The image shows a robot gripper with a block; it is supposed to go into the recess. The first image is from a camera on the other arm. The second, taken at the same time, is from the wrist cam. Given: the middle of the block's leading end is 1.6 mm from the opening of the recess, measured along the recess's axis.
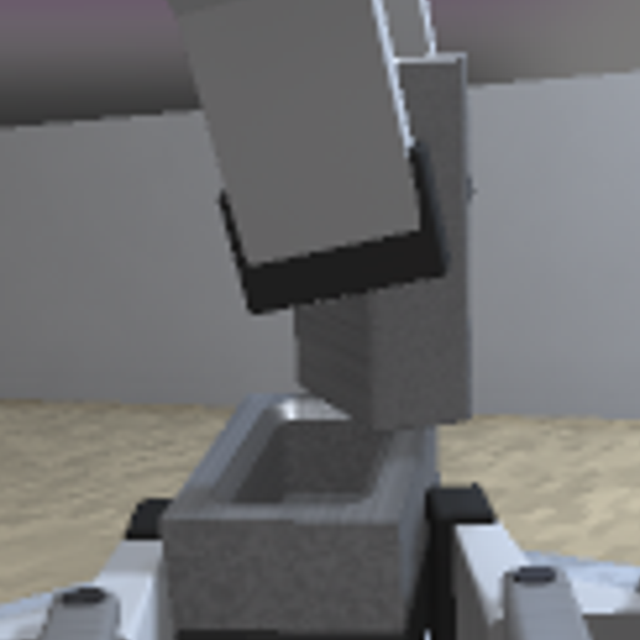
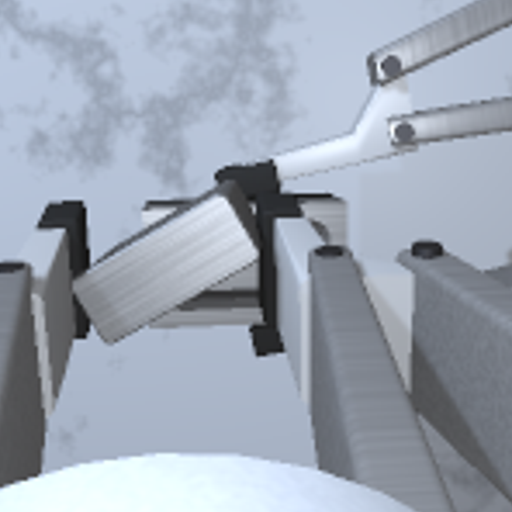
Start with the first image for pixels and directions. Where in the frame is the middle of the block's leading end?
[379, 402]
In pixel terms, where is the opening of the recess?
[312, 448]
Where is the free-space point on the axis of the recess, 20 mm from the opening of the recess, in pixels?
[300, 294]
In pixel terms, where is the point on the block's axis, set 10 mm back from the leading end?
[376, 328]
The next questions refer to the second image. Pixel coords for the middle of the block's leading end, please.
[186, 239]
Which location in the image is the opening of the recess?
[247, 265]
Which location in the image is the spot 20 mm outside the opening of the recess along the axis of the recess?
[253, 281]
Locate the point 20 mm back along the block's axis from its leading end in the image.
[177, 252]
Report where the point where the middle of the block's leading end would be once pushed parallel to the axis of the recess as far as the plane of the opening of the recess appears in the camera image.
[186, 238]
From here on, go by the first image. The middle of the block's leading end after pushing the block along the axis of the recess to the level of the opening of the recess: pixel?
[379, 413]
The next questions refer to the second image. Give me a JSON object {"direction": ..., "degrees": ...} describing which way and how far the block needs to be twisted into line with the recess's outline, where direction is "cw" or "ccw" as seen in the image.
{"direction": "cw", "degrees": 28}
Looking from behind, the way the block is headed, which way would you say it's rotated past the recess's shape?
Counterclockwise.
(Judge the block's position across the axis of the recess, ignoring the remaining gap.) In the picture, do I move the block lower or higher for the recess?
Move it lower in the picture.
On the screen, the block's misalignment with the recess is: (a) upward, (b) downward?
(a) upward
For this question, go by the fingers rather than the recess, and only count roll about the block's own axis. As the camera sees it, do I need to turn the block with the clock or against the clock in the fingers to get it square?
with
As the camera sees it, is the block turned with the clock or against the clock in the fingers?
against
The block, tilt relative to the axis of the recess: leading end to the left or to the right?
Right
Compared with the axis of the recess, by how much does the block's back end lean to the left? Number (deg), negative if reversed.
5
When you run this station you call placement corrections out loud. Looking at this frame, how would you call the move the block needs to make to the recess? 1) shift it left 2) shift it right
2
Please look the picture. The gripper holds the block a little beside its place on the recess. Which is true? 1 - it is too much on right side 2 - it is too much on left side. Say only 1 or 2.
2
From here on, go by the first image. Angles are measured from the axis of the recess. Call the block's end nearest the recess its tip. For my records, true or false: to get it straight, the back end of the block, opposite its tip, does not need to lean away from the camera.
True
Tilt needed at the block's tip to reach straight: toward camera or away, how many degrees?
Away, 5°
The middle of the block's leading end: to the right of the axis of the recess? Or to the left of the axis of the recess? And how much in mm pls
9.2 mm right
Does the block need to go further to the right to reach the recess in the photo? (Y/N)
N
